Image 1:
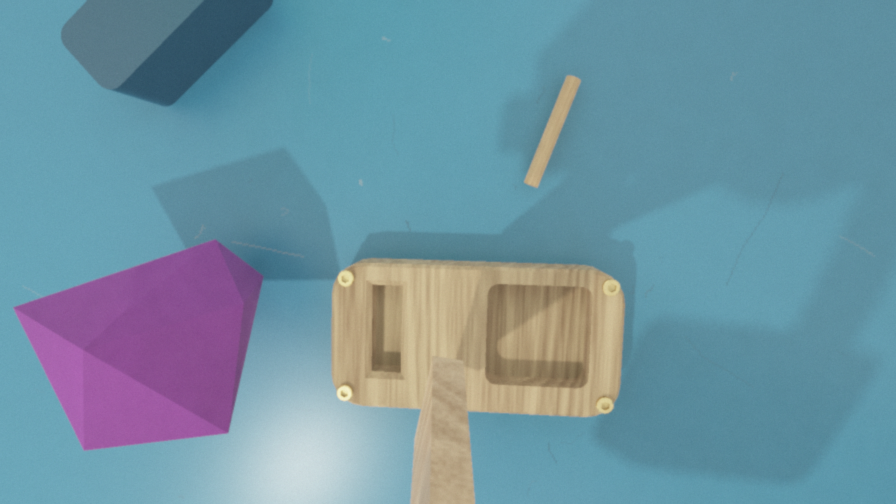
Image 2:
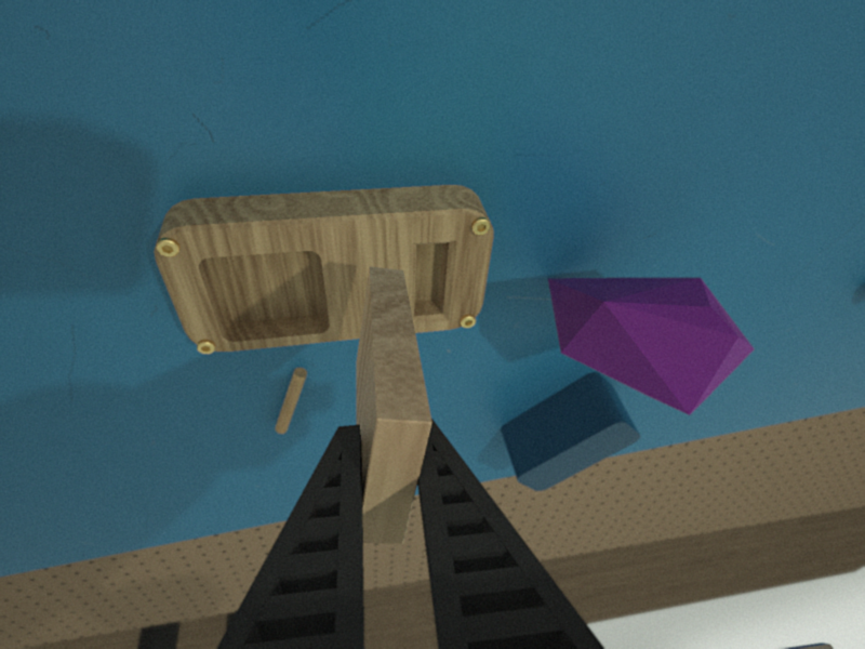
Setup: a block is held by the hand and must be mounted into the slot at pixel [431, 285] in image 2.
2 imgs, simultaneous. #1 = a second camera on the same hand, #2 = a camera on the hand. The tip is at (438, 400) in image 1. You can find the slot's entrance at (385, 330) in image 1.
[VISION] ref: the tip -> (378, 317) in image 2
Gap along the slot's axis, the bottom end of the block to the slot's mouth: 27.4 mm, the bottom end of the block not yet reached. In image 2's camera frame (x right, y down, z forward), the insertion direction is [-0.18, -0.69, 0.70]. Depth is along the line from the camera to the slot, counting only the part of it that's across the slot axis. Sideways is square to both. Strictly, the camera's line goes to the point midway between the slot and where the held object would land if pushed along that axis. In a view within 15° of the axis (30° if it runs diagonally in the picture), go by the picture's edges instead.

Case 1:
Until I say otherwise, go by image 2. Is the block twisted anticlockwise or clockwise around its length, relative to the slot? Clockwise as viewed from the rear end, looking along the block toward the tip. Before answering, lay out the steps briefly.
Across its tip, its midline runs from (362, 315) to (395, 319)
Matched to the slot, that would run from (362, 318) to (395, 316)
So it's rolled about 10° clockwise
Final answer: clockwise
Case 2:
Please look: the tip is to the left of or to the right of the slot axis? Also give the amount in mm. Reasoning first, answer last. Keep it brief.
Tip at (378, 317), slot at (431, 285)
Gap along the axis ≈ 27.4 mm
Pushed straight in, it lands at (369, 257)
Its miss has a component of 54.6 px to the left
Scale that way ≈ 3.05 px/mm
Offset = 54.6 / 3.05 = 17.9 mm
Final answer: 17.9 mm left
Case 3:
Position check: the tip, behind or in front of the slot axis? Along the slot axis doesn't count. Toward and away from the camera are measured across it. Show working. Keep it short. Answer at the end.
Image 2: tip at (378, 317), slot at (431, 285)
Image 1: tip at (438, 400), slot at (385, 330)
Let g be the gap along the axis, d the offset away from image 2's camera, and s the offset to the right in image 2
s ≈ -17.9 mm
In image 2 it looks 4.5 mm out along the axis: 0.67 g + 0.74 d + 0.06 s = 4.5
In image 1 it looks 8.8 mm out along the axis: 0.3 g - 0.71 d + 0.64 s = 8.8
Solving: g = 27.2 mm, d = -17.1 mm
Final answer: in front
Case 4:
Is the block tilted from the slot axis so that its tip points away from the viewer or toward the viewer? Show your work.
If it were straight, the block would be seen about 44° from end-on
It's seen about 29° from end-on
Its rear end leans 44 - 29 = 15° toward the viewer, so its tip points away from the viewer
Final answer: away
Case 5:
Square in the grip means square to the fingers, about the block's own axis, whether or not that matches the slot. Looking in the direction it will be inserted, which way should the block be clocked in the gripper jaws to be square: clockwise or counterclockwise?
Counterclockwise
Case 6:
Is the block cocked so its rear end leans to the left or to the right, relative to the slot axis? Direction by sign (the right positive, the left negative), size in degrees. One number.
-1
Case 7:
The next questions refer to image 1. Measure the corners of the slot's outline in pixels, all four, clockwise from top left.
(371, 285), (401, 286), (400, 374), (370, 373)
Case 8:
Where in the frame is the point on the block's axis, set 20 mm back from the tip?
(438, 447)
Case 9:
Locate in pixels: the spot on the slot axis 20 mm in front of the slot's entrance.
(375, 346)
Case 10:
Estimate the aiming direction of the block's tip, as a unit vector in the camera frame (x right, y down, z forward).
[0.00, -0.34, 0.94]
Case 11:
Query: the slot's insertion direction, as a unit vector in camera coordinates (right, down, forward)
[0.06, -0.09, 0.99]
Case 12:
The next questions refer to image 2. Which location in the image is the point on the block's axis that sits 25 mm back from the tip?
(382, 369)
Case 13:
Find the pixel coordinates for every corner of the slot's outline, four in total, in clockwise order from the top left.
(417, 248), (450, 246), (444, 317), (415, 320)
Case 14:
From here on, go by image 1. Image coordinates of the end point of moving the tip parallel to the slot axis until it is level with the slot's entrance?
(443, 370)
